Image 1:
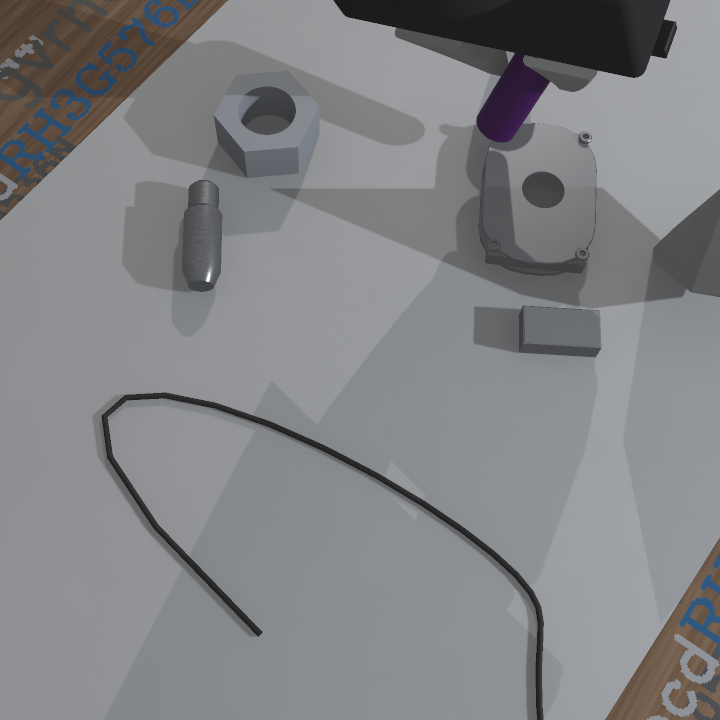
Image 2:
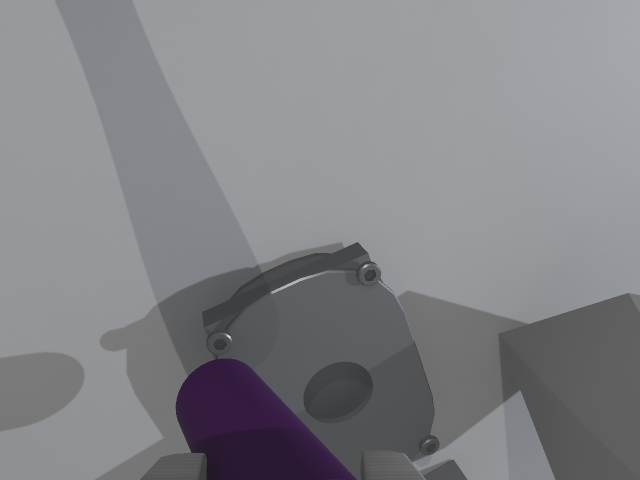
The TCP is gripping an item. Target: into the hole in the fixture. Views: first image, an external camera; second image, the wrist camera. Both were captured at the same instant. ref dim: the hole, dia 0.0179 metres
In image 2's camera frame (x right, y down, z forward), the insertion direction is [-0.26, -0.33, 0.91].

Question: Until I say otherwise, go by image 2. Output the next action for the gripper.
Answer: Tilt the item's tail end 14 degrees to the left and 10 degrees away from the viewer, pivoting on its leading end. Shift the item 25 mm to the right and 18 mm away from the viewer. Then guide it straight in.
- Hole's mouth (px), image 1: (543, 189)
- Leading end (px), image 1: (495, 125)
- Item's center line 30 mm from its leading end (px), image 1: (527, 76)
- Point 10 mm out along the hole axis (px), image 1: (548, 176)
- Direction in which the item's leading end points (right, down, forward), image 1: [-0.30, 0.47, 0.83]
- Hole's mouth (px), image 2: (338, 393)
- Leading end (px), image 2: (220, 400)
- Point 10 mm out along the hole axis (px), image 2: (351, 420)
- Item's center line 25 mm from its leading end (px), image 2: (260, 461)
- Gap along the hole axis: 11 mm
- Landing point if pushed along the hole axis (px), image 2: (216, 369)
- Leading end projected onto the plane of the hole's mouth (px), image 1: (491, 141)
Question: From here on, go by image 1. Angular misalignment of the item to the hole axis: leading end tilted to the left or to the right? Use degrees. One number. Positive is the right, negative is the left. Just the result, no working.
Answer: -13
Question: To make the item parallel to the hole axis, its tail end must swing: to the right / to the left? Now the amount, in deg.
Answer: Left, 13 degrees
